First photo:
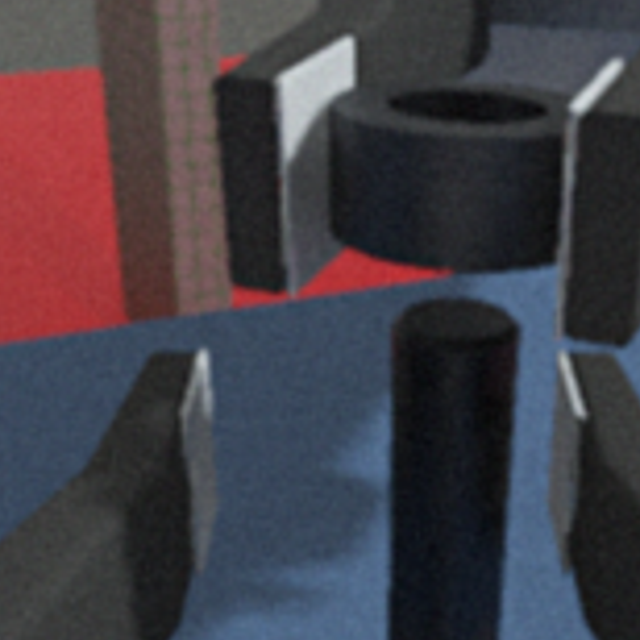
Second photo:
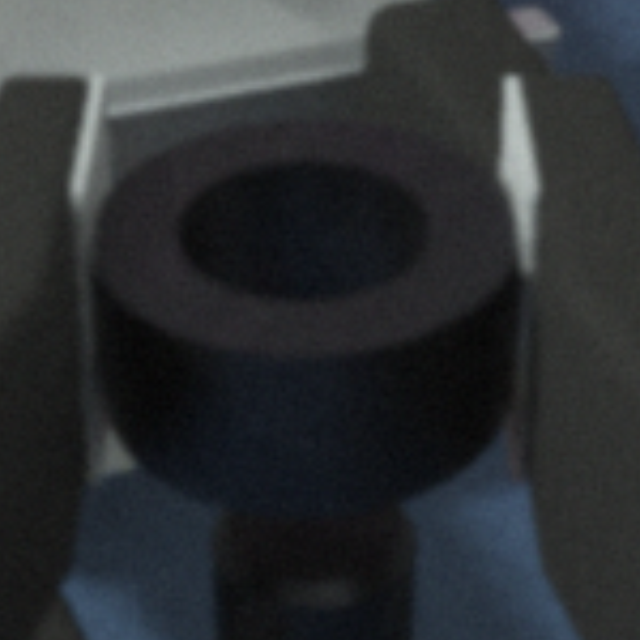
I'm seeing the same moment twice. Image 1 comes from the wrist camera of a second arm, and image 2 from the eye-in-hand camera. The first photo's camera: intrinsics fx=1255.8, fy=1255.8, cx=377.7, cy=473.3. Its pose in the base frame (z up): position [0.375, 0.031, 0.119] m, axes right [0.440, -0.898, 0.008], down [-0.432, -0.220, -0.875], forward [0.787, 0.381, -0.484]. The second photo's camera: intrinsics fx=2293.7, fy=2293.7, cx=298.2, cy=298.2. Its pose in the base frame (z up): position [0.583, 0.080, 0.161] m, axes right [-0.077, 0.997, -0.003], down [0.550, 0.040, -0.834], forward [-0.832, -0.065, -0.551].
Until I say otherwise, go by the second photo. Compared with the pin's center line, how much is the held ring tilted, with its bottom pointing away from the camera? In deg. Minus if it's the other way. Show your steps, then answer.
If it were straight, the held ring would be seen about 54° from end-on
It's seen about 53° from end-on
Its upper end leans 54 - 53 = 1° toward the camera, so its bottom points away from the camera
Answer: 1
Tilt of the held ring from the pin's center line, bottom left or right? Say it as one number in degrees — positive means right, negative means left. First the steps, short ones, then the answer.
Bottom at (307, 388)
10 mm back along its center line: (304, 244)
If it were straight, that would be at (307, 241)
The difference has a component of 3.1 px left
At about 18.17 px/mm, that's 3.1 / 18.17 = 0.2 mm
Its upper end leans asin(0.2 / 10) = 1° that way, so its bottom points right
Answer: 1
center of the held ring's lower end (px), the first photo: (458, 232)
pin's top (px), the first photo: (456, 316)
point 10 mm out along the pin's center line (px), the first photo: (461, 212)
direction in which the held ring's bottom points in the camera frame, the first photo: [-0.04, 0.88, 0.46]
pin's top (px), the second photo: (314, 526)
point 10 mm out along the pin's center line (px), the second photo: (314, 388)
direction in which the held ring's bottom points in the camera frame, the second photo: [0.02, 0.82, 0.58]
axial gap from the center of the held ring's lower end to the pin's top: 8.7 mm
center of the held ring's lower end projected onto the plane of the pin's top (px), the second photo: (307, 508)
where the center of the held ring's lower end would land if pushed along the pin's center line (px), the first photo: (454, 323)
